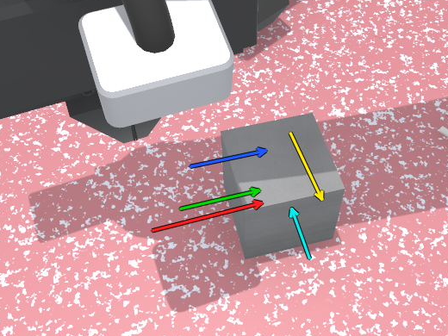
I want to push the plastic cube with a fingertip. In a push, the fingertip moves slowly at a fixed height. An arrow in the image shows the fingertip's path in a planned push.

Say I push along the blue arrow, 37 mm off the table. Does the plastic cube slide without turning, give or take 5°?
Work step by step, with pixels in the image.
The push goes from (190, 166) to (265, 150).
In the image, it goes mostly right.
The center of mass is at (278, 186). Projected to the push's height, it's at (279, 174).
The push's line passes above the center of mass.
Pushing right, above the center of mass, turns it clockwise.
Answer: No.
